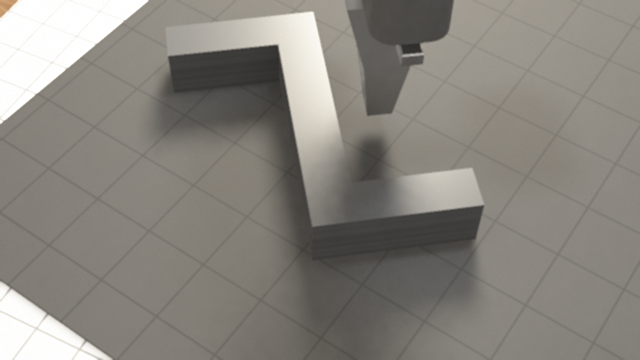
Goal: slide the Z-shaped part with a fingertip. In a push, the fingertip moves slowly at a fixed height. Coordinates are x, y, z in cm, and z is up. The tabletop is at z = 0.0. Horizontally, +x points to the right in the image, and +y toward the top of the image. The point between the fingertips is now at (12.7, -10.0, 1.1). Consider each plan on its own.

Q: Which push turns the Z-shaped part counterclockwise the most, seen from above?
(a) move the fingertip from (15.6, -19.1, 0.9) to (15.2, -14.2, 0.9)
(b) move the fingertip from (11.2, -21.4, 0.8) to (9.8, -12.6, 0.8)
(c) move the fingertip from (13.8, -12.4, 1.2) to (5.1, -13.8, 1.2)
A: (a)

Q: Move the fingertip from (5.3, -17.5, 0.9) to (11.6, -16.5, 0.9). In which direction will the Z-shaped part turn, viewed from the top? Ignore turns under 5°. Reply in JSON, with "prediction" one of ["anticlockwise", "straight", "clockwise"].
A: {"prediction": "anticlockwise"}

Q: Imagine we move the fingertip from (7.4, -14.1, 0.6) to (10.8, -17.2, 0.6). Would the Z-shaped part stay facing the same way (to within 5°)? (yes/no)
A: no
